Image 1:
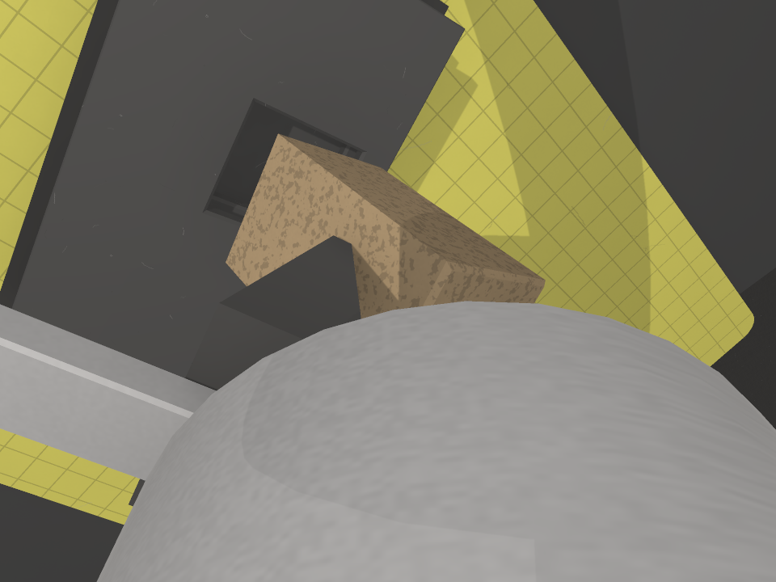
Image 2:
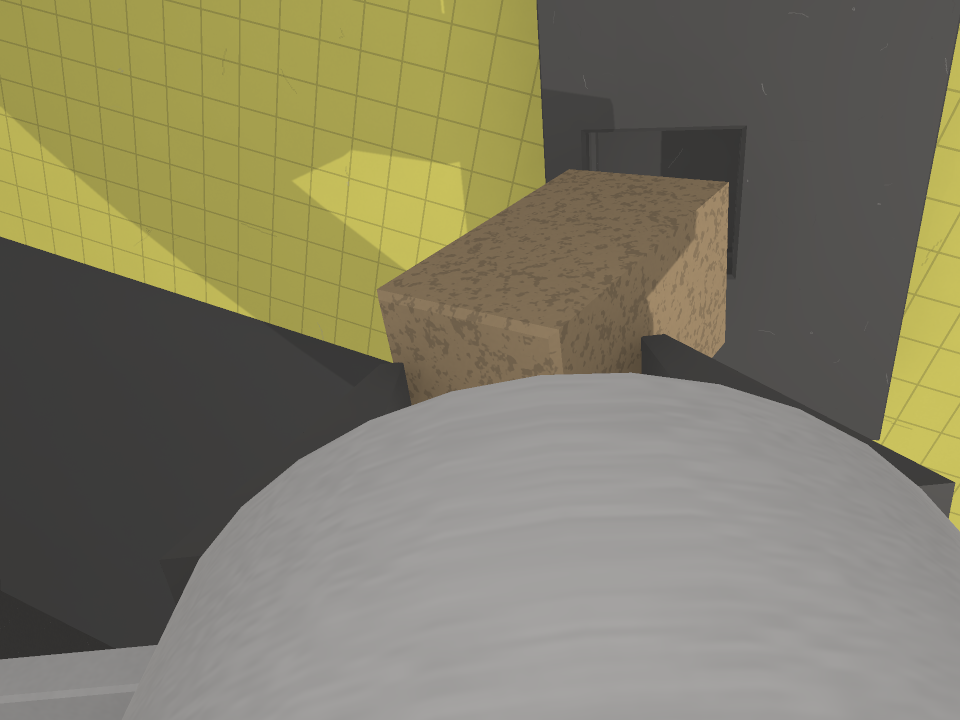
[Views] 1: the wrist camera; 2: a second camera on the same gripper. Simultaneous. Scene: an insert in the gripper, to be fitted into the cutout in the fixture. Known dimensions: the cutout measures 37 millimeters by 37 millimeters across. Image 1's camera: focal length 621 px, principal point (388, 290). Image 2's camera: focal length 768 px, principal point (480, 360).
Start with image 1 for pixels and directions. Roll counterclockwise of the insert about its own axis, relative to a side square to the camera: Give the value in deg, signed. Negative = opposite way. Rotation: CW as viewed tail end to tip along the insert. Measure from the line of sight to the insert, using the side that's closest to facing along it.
+22.1
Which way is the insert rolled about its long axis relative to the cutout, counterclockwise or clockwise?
counterclockwise
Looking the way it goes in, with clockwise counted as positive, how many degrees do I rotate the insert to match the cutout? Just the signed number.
+1.7
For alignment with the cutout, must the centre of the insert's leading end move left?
yes
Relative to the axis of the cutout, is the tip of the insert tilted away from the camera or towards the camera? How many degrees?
towards, 13.4°
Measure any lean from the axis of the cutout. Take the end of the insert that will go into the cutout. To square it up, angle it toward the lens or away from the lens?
Away from the lens
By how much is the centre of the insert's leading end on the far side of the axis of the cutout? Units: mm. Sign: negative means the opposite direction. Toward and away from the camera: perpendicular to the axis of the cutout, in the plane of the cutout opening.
-1.3
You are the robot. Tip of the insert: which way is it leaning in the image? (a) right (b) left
b
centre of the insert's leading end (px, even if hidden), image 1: (304, 210)
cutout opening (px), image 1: (285, 181)
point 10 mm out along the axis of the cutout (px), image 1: (291, 193)
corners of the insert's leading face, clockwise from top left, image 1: (277, 137), (373, 168), (326, 270), (229, 256)
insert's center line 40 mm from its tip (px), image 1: (390, 285)
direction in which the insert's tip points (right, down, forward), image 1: [-0.59, -0.52, 0.61]
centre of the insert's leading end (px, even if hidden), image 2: (648, 253)
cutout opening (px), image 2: (659, 206)
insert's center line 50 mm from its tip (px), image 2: (524, 361)
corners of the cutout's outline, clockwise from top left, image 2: (585, 133), (742, 129), (731, 276), (588, 272)
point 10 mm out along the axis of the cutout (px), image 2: (656, 219)
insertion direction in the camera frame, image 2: [0.28, -0.48, 0.83]
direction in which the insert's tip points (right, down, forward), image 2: [0.59, -0.48, 0.64]
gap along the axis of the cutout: 27.1 mm
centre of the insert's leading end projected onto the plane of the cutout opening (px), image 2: (659, 213)
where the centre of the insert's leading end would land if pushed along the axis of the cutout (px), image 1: (288, 176)
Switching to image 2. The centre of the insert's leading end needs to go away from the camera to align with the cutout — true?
no
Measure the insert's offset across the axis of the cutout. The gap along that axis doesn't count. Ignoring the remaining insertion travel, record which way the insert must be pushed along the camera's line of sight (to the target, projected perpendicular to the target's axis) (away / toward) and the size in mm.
Toward, 1.9 mm
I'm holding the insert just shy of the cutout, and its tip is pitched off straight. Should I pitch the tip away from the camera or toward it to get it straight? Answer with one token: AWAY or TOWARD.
AWAY
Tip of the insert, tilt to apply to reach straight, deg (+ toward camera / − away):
-8.5°
